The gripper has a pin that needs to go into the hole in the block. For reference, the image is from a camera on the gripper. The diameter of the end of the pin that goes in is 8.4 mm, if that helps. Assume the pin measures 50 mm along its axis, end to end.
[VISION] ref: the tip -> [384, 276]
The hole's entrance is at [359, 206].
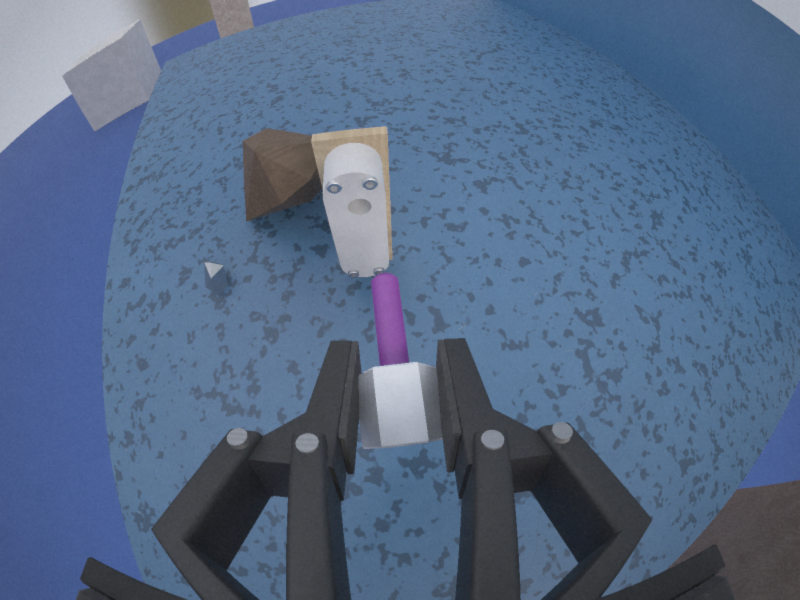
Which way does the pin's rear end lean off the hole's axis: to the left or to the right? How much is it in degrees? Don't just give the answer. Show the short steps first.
Tip at [384, 276]
50 mm back along its center line: [404, 444]
If it were straight, that would be at [401, 444]
The difference has a component of 3.4 px to the right
At about 3.82 px/mm, that's 3.4 / 3.82 = 0.9 mm
Its rear end leans asin(0.9 / 50) = 1° that way, so its tip points to the left
Final answer: Right, 1°
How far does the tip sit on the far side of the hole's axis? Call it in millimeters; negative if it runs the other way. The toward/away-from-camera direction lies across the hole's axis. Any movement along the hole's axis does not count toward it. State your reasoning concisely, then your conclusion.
Tip at [384, 276], hole at [359, 206]
Gap along the axis ≈ 40.4 mm
Pushed straight in, it lands at [375, 186]
Its miss has a component of 19.3 px nearer to the camera
Scale that way ≈ 1.8 px/mm
Offset = 19.3 / 1.8 = 10.7 mm
Final answer: -10.7
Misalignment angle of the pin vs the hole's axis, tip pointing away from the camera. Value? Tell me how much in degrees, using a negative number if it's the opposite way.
-5
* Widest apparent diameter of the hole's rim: 24 px
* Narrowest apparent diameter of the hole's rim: 16 px
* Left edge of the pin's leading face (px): [375, 277]
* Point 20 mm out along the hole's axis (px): [361, 246]
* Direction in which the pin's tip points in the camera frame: [-0.12, -0.91, 0.39]
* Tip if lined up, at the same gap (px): [364, 295]
